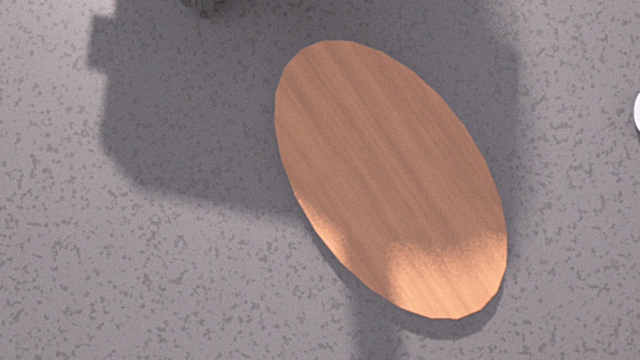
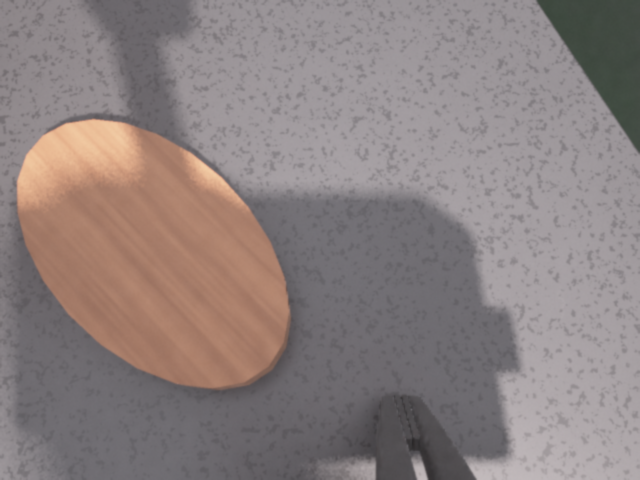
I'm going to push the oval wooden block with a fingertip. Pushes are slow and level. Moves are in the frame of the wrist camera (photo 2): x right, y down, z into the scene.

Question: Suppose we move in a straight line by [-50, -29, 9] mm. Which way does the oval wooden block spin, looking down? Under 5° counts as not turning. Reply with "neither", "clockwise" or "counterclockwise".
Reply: neither
